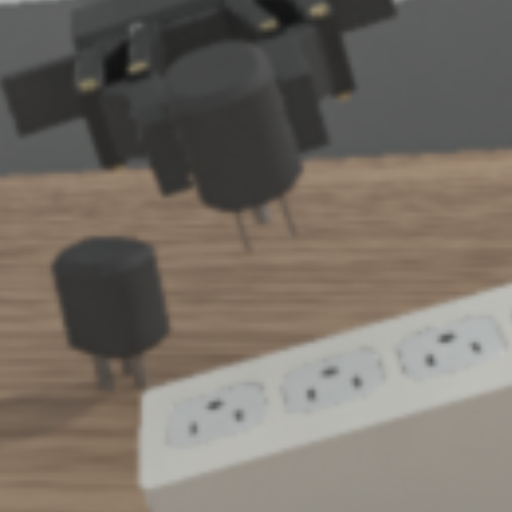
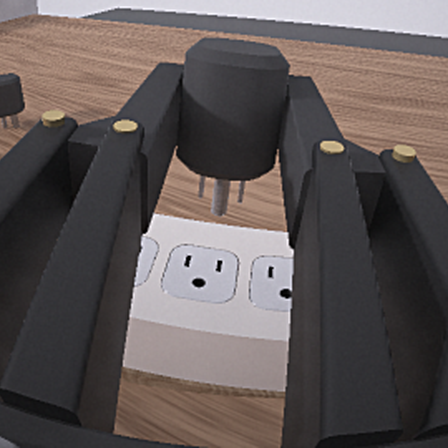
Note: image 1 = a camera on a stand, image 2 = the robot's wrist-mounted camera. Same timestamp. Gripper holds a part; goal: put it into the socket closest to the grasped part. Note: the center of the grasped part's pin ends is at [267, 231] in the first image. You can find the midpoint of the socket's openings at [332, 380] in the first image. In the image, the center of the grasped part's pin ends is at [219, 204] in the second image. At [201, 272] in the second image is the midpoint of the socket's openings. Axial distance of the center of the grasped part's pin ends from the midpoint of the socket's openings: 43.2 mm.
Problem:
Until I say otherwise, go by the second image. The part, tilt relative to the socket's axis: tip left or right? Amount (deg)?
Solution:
Left, 1 degree
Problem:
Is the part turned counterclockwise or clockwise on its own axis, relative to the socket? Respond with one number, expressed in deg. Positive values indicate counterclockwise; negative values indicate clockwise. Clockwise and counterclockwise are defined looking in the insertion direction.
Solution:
4
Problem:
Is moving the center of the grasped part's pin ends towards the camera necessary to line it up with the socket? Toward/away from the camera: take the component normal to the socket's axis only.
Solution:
No
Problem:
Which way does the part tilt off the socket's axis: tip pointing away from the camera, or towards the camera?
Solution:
Towards
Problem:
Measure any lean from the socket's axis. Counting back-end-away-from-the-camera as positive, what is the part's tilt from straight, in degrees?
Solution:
8 degrees
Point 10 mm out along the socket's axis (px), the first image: [322, 348]
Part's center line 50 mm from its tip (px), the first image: [213, 69]
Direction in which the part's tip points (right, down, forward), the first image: [0.30, 0.85, 0.44]
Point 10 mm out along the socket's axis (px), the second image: [202, 254]
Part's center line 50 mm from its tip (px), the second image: [239, 47]
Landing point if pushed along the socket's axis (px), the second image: [210, 293]
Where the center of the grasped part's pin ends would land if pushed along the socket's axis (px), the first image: [310, 370]
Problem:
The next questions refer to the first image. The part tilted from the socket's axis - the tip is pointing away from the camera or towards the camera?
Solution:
Away
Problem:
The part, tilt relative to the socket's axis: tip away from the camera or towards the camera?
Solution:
Away
